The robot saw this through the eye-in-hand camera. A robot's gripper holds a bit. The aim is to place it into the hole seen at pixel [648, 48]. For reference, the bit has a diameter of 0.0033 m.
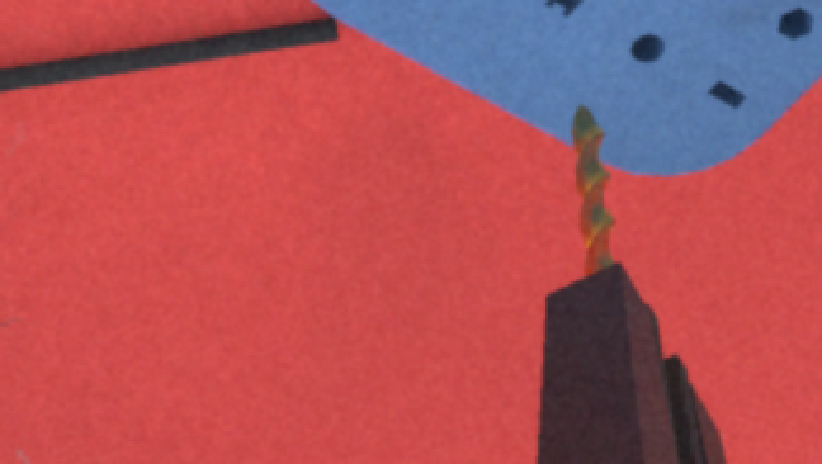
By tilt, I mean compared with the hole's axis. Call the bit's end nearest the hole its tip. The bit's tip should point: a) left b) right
a

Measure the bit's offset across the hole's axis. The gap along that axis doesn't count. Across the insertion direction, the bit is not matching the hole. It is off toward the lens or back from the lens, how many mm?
Toward the lens, 1.7 mm.

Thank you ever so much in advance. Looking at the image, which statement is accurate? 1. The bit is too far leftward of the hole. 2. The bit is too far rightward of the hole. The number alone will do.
1

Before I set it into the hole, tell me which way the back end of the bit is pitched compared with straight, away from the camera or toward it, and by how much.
Toward the camera by 12°

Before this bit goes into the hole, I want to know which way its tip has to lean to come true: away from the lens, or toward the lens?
Toward the lens
